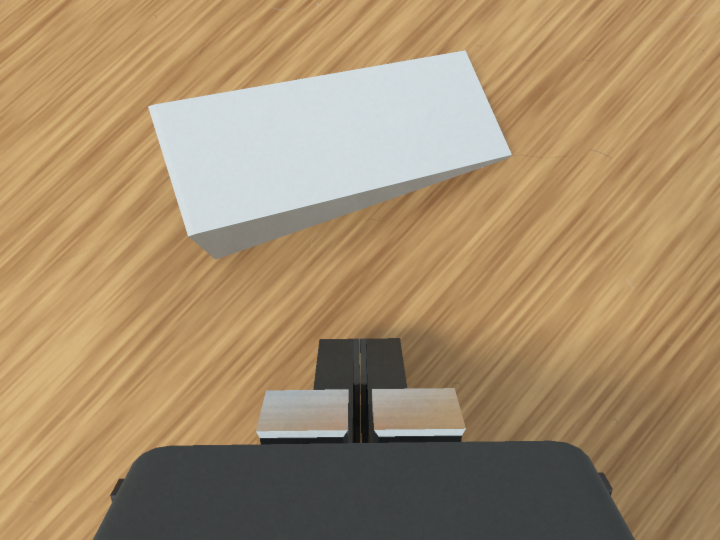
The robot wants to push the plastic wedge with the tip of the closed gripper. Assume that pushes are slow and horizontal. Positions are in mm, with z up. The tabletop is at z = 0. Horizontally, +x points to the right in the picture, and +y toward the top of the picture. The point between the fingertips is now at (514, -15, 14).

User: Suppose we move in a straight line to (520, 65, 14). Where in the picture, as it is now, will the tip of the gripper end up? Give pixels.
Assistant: (377, 134)

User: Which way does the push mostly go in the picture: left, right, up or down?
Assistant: up

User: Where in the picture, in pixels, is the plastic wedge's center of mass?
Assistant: (301, 154)

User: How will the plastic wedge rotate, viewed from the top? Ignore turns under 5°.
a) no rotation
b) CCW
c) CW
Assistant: b

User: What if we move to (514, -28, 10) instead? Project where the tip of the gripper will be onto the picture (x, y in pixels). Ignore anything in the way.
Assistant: (360, 412)

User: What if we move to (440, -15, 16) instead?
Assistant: (120, 368)

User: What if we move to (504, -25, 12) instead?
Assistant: (326, 404)

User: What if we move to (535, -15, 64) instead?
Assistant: (453, 363)
